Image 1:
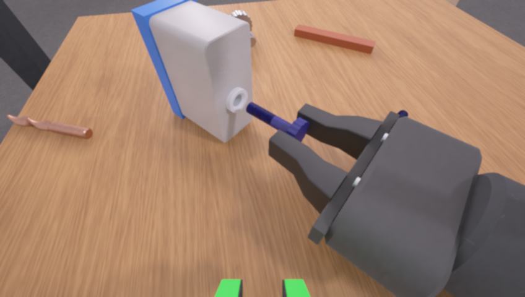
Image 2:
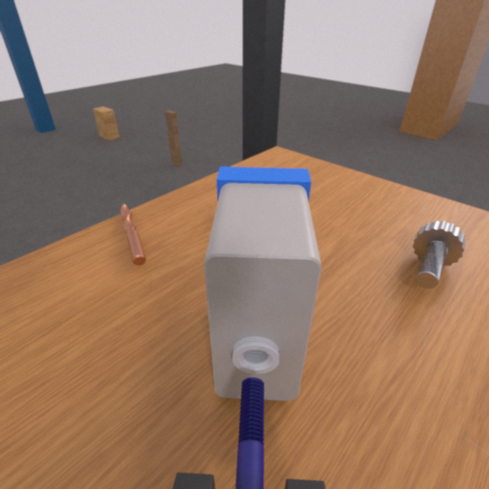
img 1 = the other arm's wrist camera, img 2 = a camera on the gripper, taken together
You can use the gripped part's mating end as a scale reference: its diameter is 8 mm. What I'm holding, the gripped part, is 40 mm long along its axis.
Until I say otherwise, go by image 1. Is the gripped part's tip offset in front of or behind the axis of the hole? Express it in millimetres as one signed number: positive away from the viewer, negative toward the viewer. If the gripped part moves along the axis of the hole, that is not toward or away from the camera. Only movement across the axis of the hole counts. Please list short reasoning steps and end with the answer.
Image 1: tip at (249,107), hole at (239,101)
Image 2: tip at (252,383), hole at (255,360)
Let g be the gap along the axis, d the offset away from image 1's camera, and s the offset downward in image 1
s ≈ -0.1 mm
In image 1 it looks 7.5 mm out along the axis: 0.84 g + 0.54 d = 7.5
In image 2 it looks -0.7 mm across the axis (right is positive): 0.62 d - 0.78 s = -0.7
Solving: g = 9.7 mm, d = -1.3 mm
=> -1.3

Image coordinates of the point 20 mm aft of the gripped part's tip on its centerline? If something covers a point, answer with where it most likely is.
(273,120)

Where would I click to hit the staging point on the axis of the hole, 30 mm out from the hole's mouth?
(274,121)

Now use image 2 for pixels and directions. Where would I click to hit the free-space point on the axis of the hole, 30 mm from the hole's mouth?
(253,447)

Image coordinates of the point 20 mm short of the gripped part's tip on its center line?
(251,445)

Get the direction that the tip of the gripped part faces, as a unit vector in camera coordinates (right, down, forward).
[0.05, -0.59, 0.80]

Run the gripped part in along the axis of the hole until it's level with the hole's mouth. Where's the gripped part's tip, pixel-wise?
(253,358)

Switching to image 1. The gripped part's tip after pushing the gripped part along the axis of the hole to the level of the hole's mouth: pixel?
(238,100)
